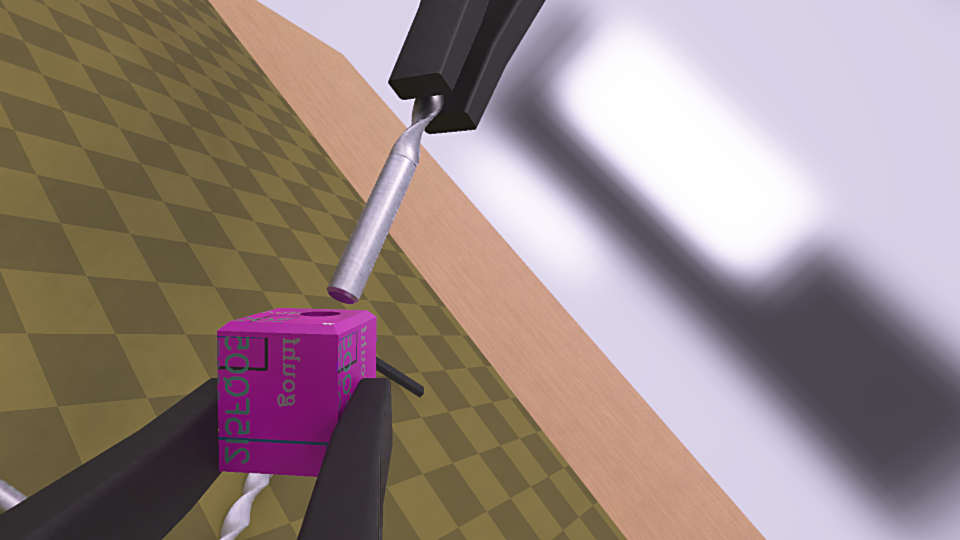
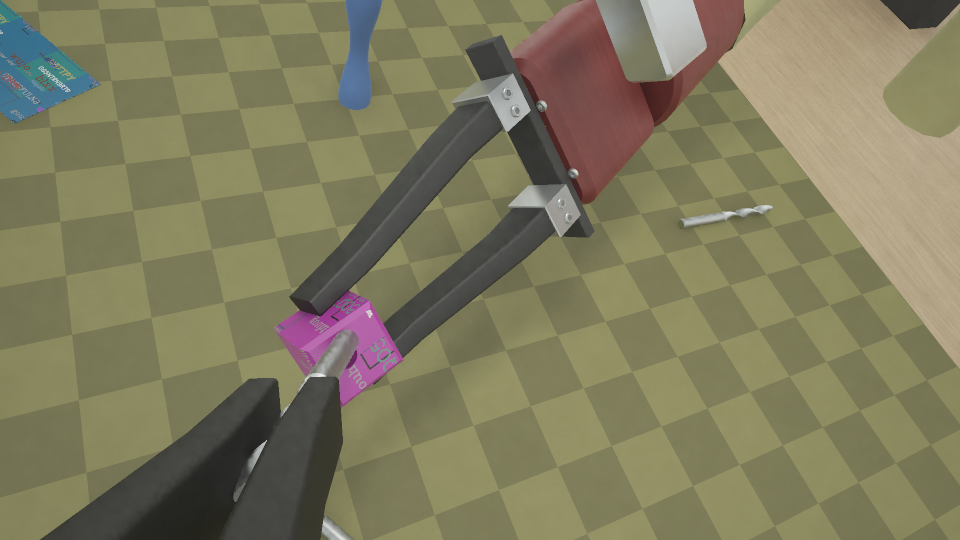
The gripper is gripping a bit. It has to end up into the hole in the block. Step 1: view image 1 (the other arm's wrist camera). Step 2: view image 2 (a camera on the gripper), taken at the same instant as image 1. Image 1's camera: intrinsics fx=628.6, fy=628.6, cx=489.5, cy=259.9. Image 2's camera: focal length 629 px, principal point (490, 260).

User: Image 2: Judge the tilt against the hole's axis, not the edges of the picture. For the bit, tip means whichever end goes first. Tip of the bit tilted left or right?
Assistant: Right
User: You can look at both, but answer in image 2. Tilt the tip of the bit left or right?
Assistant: Left
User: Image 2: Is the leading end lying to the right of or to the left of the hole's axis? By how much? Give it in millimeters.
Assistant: left, 0.2 mm
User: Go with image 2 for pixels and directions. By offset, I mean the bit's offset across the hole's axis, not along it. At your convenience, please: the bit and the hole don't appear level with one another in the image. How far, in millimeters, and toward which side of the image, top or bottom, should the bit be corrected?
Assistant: Toward the bottom, 6.4 mm
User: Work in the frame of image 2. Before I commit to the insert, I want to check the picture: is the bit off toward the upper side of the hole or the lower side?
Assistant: It's off toward the upper side in the picture.
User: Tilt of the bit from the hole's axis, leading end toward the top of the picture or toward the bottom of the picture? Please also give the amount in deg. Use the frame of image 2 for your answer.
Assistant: up, 1°
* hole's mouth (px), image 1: (320, 313)
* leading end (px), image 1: (341, 297)
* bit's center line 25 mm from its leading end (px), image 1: (382, 205)
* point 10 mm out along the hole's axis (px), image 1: (320, 269)
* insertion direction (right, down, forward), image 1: [-0.01, 1.00, 0.05]
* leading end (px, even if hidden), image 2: (347, 340)
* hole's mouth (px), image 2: (344, 356)
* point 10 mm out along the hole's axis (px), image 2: (356, 364)
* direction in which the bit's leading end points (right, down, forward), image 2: [-0.02, -0.19, 0.98]
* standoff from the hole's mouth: 4.0 mm
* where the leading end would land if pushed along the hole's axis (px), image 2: (342, 337)
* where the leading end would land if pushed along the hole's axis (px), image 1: (340, 316)
